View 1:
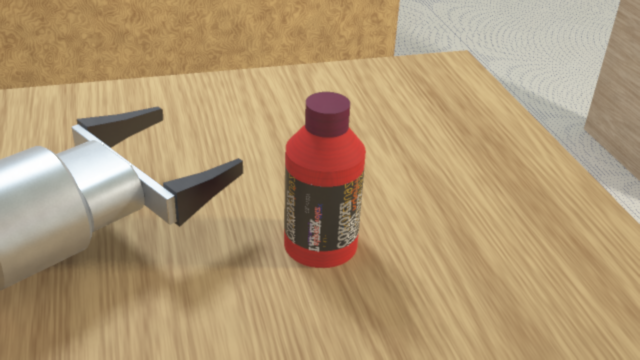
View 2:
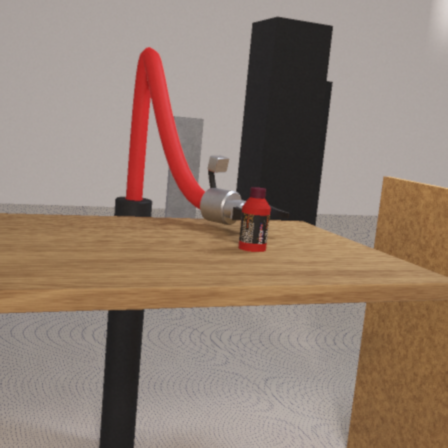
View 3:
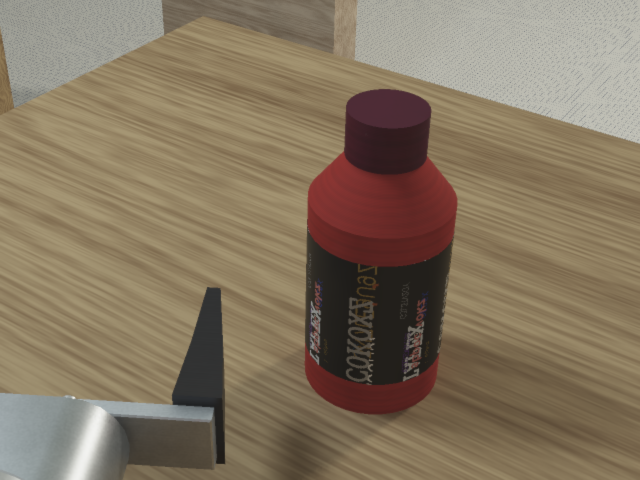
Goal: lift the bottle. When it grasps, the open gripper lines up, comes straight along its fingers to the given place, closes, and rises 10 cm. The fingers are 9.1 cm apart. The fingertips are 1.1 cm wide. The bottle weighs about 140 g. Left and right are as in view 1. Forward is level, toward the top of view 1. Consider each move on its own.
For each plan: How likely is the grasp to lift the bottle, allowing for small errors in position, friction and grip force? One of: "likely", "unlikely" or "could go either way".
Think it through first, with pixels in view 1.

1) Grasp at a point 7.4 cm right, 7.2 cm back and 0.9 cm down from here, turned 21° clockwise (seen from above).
Open fingertips: (272, 174) and (326, 253)
Their height above the table: 4.0 cm
Way in: clear.
The fingers overlap it by 0.5 cm from their tips.
They only catch its edge, so the first finger pushes it aside.
Answer: unlikely

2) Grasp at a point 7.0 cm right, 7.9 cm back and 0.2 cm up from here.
Open fingertips: (246, 173) and (344, 237)
Their height above the table: 5.1 cm
Way in: clear.
Between the pads: nothing. They close 0.4 cm short of it.
Answer: unlikely
